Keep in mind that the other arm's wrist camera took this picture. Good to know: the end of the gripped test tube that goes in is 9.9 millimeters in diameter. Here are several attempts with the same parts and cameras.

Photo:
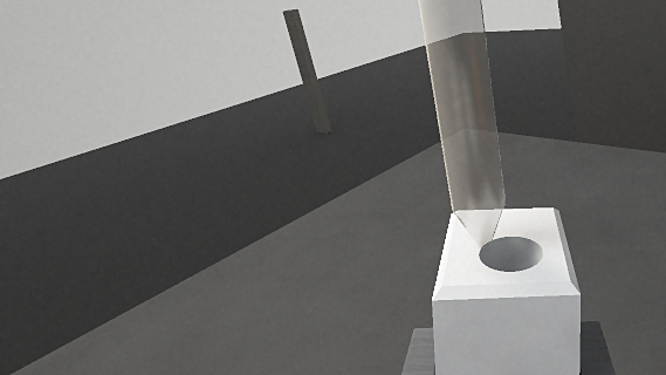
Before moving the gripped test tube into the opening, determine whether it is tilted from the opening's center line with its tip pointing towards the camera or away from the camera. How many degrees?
Away, 7°

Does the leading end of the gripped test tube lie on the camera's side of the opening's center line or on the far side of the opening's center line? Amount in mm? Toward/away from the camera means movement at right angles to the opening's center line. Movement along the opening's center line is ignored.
Far side, 2.9 mm

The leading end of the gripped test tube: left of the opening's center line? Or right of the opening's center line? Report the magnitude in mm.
Left, 4.9 mm

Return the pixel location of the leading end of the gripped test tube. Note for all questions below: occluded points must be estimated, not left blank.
[484, 244]

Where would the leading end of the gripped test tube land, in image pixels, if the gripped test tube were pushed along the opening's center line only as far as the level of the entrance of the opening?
[484, 245]

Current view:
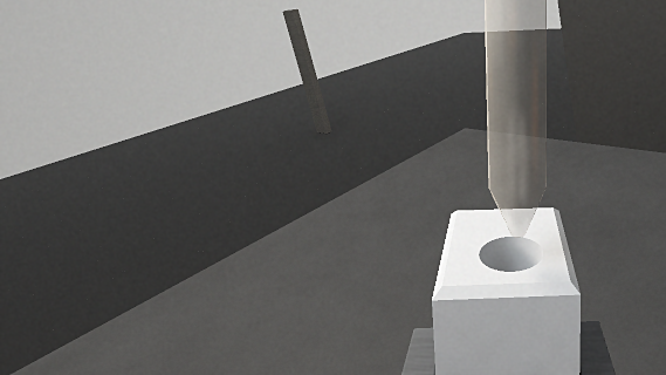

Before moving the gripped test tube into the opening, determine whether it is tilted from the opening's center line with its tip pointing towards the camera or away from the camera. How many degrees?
Towards, 1°

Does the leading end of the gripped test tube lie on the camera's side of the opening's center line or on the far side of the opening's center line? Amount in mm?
Camera's side, 4.3 mm

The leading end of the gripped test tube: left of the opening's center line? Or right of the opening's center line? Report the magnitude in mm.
Right, 1.3 mm

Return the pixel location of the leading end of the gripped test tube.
[518, 234]

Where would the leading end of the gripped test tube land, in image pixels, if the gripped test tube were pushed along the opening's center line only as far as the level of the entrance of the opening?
[518, 266]

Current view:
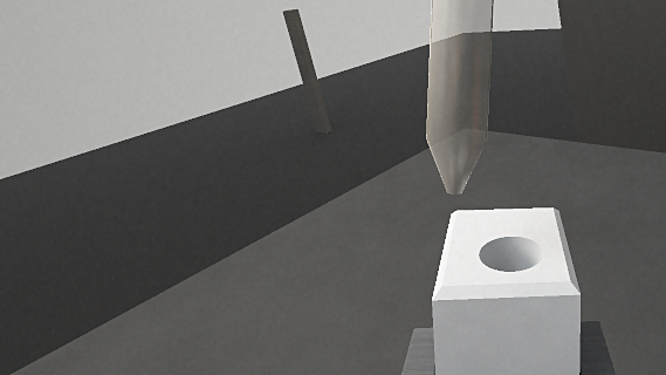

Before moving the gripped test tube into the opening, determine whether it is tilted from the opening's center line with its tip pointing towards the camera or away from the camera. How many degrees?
Towards, 6°

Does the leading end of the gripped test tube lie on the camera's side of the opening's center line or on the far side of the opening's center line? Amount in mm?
Camera's side, 5.7 mm

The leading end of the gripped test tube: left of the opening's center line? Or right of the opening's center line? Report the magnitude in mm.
Left, 9.6 mm

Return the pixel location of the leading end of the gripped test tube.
[454, 192]

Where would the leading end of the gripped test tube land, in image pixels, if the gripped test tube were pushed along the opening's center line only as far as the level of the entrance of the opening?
[457, 274]
